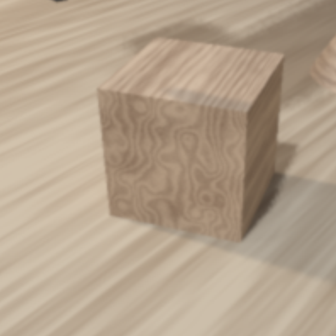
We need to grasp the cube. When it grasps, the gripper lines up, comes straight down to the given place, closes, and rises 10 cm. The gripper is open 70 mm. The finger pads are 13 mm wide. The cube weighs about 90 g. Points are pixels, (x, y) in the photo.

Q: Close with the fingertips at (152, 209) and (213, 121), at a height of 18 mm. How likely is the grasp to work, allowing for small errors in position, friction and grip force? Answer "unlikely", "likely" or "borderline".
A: likely
